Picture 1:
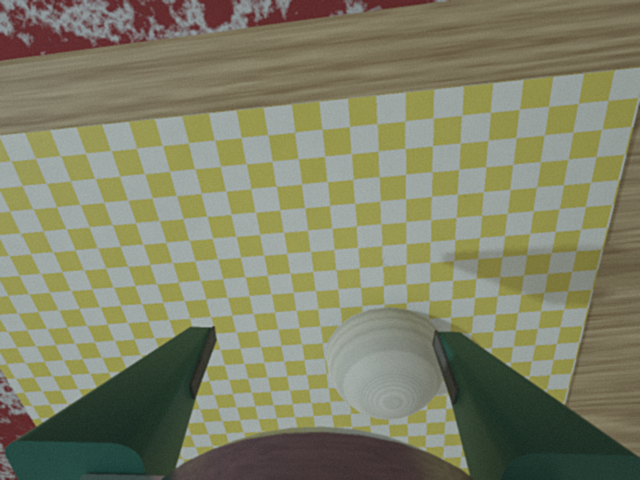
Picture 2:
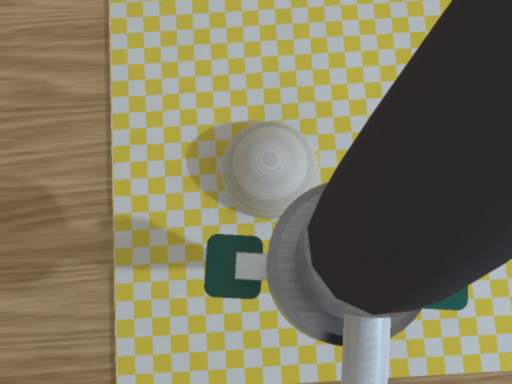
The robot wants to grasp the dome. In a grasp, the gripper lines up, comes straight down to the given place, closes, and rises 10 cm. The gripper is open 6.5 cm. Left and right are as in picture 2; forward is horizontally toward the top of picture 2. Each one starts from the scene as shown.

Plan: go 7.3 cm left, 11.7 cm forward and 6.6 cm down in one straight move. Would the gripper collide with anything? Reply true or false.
true

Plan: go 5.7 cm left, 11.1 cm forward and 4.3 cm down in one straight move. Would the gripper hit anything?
No.

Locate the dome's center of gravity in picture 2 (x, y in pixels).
[269, 166]

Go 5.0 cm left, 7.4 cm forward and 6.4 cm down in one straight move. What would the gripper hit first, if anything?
The dome
